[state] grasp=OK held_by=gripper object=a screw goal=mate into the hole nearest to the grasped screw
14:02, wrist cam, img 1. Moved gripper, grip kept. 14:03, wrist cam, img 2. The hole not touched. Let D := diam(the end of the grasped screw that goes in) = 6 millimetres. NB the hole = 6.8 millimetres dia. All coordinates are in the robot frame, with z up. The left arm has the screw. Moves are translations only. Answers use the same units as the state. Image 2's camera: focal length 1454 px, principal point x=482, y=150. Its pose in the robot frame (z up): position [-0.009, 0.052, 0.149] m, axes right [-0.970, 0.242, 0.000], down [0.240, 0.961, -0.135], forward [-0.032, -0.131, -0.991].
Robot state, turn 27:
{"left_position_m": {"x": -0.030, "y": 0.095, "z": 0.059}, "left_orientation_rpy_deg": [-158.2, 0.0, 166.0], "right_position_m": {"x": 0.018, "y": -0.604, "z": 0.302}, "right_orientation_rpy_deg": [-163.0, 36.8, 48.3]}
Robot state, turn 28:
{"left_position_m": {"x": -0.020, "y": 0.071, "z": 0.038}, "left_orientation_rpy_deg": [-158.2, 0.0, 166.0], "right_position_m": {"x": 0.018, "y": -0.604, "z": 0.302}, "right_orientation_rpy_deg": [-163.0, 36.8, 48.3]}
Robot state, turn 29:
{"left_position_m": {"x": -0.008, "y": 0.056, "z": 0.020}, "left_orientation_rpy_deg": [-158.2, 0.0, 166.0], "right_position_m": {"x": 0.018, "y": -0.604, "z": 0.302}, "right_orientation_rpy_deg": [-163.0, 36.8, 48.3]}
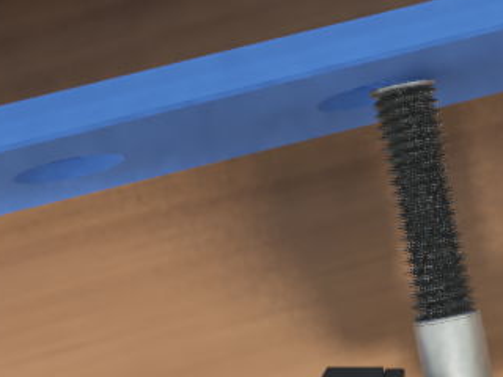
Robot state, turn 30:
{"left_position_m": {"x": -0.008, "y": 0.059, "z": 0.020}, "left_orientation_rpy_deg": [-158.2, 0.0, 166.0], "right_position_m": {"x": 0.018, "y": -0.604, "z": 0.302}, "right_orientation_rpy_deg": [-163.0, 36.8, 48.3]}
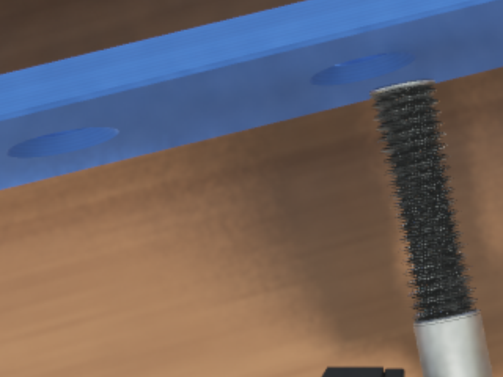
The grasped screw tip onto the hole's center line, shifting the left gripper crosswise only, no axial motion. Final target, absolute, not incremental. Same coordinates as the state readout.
{"x": -0.005, "y": 0.059, "z": 0.017}
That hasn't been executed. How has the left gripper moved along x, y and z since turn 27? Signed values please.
{"x": 0.022, "y": -0.036, "z": -0.039}
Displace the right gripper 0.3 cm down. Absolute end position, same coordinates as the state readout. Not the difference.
{"x": 0.018, "y": -0.604, "z": 0.299}
